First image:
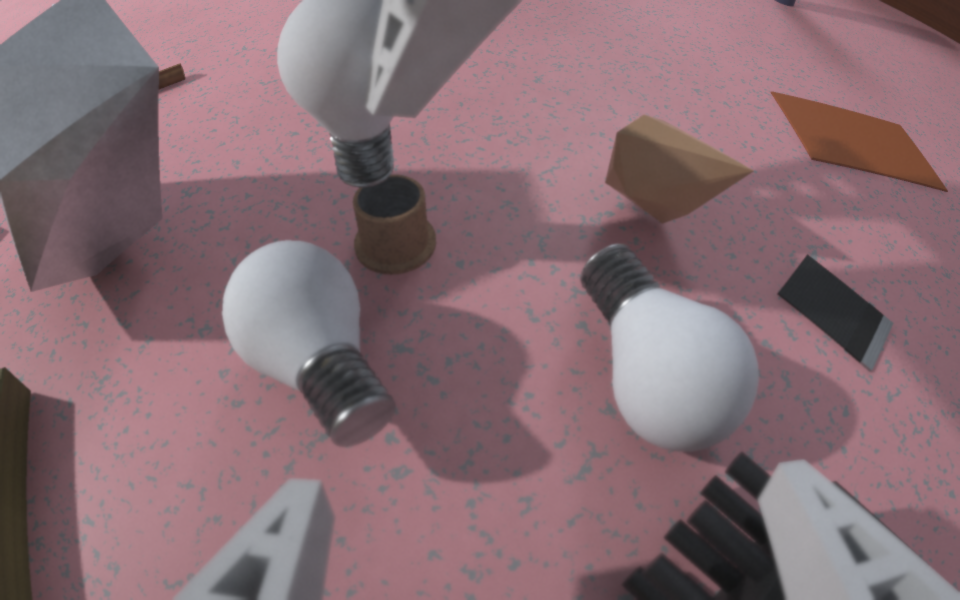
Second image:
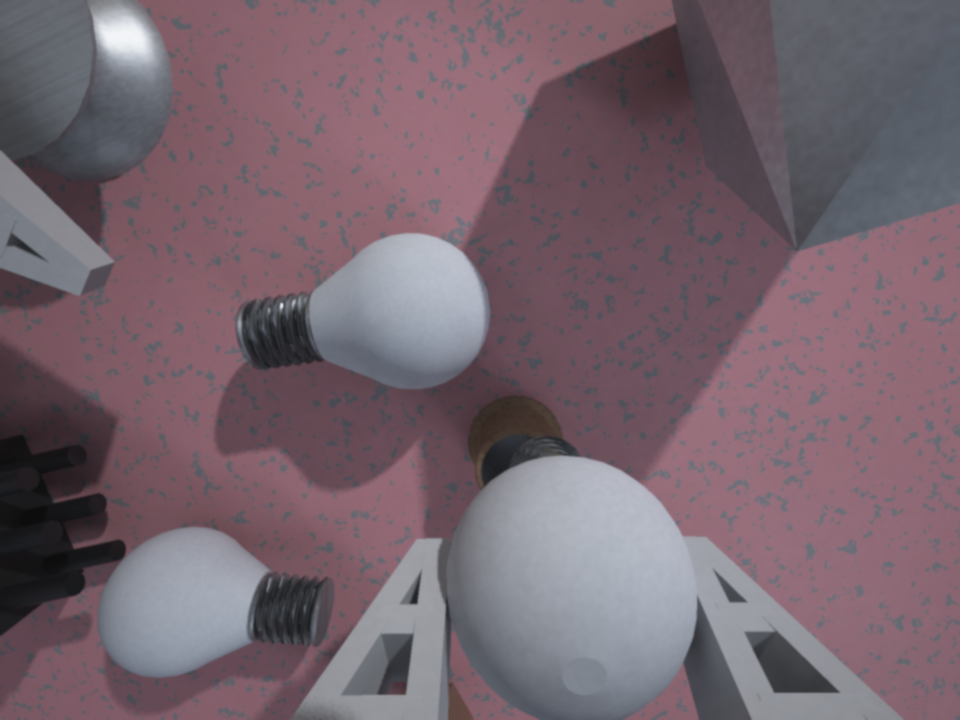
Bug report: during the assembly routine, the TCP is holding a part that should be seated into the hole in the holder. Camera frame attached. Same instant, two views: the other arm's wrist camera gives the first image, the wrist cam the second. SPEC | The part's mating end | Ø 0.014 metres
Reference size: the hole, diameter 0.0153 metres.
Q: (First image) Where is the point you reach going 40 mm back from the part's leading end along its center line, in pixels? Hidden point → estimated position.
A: (345, 14)
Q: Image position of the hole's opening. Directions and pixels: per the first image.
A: (388, 196)
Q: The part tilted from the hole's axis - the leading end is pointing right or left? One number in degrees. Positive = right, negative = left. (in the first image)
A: -1
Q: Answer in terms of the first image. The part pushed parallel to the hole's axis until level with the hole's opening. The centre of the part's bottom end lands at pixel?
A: (369, 190)
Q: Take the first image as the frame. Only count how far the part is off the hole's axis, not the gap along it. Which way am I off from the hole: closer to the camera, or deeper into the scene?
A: Deeper into the scene.
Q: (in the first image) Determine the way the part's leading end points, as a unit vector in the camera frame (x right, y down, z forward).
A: [-0.03, 0.59, 0.81]
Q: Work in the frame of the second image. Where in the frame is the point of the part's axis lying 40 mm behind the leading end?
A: (576, 630)
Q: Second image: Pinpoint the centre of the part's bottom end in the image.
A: (546, 469)
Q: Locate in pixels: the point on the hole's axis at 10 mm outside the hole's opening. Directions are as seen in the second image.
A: (522, 495)
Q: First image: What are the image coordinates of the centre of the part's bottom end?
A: (365, 169)
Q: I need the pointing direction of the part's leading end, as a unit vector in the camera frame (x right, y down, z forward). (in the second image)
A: [0.05, -0.20, 0.98]
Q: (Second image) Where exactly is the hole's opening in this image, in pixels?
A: (519, 471)
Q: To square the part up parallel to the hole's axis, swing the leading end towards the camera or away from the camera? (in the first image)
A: towards
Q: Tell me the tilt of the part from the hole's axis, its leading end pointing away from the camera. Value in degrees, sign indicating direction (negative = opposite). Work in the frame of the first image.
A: 2
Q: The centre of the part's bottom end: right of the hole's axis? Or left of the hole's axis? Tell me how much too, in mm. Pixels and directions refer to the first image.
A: left, 4.4 mm
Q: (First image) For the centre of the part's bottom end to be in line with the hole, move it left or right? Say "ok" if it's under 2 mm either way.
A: right
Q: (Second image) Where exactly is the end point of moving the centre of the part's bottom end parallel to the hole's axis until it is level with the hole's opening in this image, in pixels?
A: (542, 455)
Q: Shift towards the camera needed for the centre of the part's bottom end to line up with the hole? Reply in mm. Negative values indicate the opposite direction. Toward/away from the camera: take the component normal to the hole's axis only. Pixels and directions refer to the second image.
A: -2.4
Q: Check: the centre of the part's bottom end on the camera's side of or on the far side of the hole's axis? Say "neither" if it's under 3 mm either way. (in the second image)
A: neither
